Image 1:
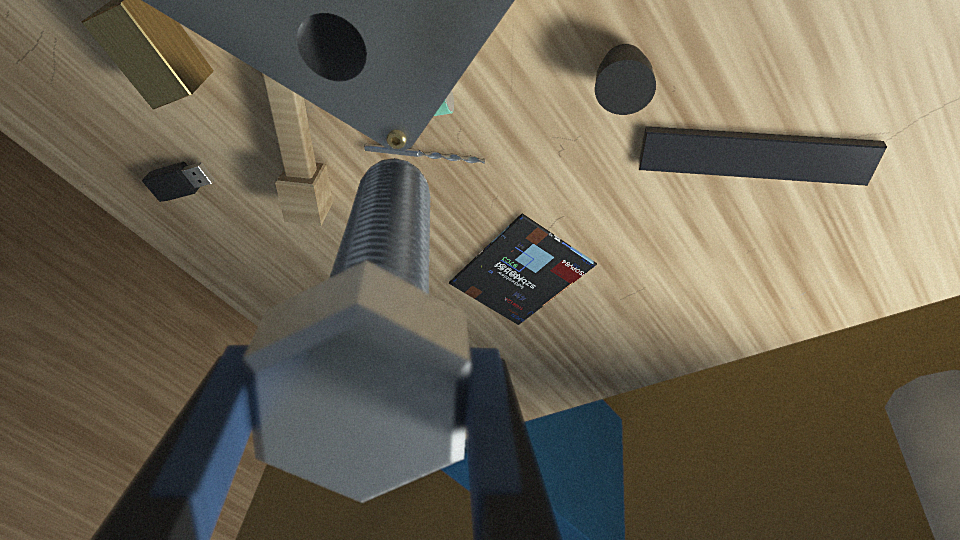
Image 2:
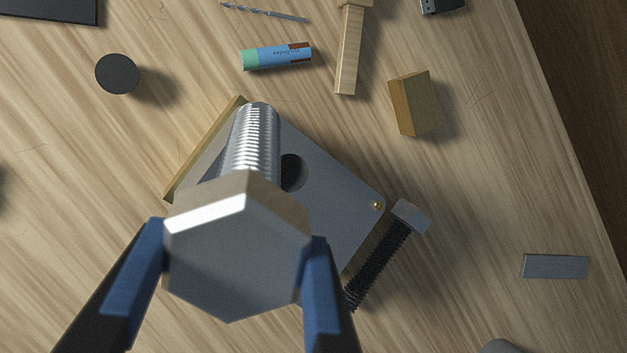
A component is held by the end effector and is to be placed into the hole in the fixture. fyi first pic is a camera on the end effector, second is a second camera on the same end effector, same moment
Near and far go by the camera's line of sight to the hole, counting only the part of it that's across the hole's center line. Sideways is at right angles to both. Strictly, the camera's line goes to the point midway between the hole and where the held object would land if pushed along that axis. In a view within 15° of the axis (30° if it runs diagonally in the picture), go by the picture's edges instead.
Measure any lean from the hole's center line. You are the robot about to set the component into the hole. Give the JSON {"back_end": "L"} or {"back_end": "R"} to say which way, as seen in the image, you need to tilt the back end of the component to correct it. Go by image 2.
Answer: {"back_end": "R"}
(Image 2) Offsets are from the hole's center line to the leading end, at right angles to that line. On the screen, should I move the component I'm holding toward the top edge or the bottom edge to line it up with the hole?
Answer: bottom
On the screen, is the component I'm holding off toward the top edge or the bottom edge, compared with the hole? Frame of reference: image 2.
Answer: top
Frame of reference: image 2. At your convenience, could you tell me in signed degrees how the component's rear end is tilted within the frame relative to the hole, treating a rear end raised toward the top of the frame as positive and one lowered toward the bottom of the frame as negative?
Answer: -17°
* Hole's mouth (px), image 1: (331, 48)
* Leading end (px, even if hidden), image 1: (394, 191)
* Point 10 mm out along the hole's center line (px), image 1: (320, 64)
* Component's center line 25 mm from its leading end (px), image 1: (389, 225)
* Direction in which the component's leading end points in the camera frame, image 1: [-0.07, -0.44, 0.90]
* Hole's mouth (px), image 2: (289, 173)
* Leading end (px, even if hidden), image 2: (258, 122)
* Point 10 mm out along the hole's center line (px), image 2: (294, 176)
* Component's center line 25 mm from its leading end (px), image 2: (254, 144)
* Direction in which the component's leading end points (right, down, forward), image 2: [-0.07, -0.44, 0.90]
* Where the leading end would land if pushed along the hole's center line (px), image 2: (247, 120)
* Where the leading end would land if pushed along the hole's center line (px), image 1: (418, 131)
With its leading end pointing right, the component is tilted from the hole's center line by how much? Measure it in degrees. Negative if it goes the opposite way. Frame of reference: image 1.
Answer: -1
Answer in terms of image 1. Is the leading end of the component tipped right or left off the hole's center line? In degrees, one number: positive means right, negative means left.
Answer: -1
